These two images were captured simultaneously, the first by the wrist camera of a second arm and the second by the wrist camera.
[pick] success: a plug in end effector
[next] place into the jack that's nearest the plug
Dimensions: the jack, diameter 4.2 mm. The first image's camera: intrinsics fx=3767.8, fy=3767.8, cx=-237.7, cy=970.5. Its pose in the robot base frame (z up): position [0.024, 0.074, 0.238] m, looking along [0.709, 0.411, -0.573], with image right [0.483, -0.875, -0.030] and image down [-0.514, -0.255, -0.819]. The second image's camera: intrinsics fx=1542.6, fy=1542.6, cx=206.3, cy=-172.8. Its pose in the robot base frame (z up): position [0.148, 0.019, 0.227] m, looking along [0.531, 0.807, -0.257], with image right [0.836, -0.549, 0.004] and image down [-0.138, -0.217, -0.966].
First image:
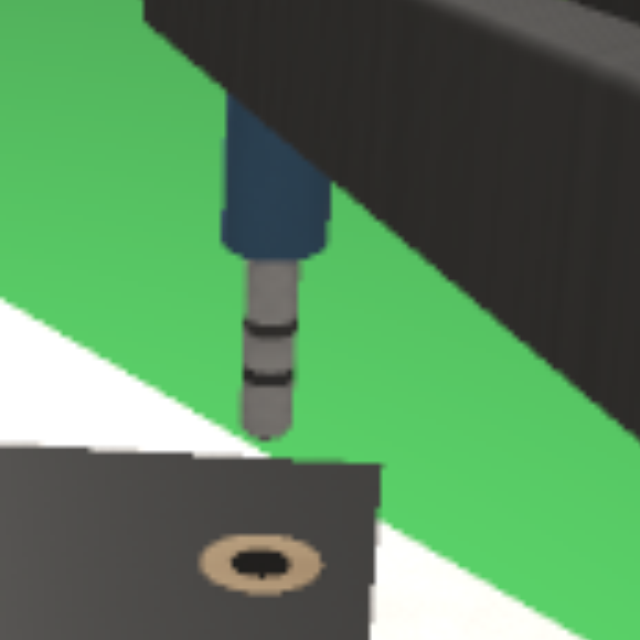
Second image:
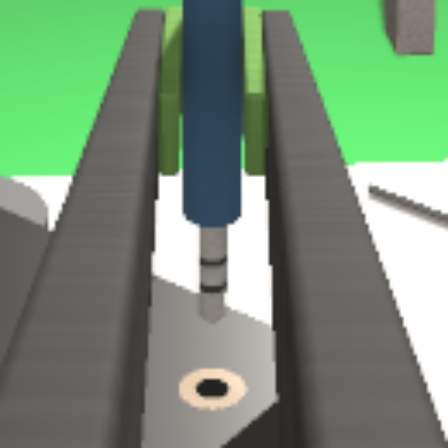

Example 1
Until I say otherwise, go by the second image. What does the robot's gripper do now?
It's lined up and straight, so push it straight in.
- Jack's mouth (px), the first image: (260, 563)
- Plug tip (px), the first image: (265, 432)
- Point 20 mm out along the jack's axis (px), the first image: (274, 297)
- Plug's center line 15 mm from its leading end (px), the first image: (275, 225)
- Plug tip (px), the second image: (212, 316)
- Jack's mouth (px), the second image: (212, 388)
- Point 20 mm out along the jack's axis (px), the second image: (213, 244)
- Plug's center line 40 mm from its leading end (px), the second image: (212, 11)
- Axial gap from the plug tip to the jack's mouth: 10.1 mm
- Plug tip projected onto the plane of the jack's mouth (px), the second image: (211, 387)
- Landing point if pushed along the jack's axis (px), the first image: (258, 563)
